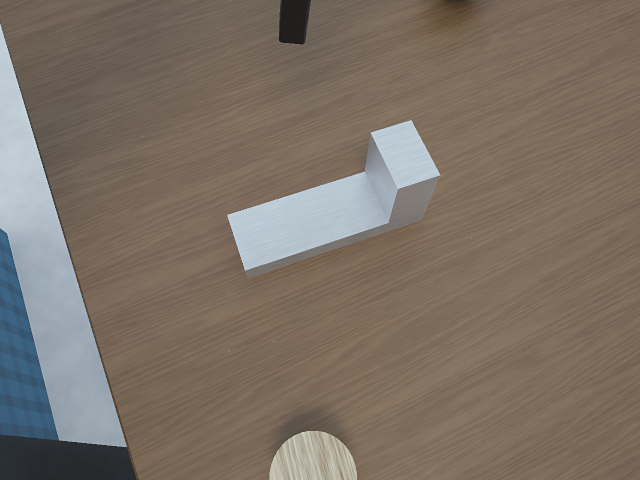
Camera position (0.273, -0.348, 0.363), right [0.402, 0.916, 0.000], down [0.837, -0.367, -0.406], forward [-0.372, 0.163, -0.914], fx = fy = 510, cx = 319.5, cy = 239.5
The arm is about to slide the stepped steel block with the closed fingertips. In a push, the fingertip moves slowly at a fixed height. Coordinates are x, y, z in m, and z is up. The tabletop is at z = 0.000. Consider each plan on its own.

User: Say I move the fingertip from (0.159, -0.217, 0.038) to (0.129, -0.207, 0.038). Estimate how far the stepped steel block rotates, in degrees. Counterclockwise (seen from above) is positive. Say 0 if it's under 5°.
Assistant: 17

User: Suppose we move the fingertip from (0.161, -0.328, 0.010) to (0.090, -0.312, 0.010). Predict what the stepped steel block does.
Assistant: It slides, and turns clockwise by about 30° (seen from above).

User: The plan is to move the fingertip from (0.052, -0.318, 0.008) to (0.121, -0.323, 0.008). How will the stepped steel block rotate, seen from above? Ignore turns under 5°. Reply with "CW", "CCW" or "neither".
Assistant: CCW

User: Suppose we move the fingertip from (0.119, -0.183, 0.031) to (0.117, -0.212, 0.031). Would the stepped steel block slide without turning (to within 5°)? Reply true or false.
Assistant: true

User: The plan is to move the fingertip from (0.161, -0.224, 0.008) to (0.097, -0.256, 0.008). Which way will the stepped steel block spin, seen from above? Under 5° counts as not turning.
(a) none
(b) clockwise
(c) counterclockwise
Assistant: c
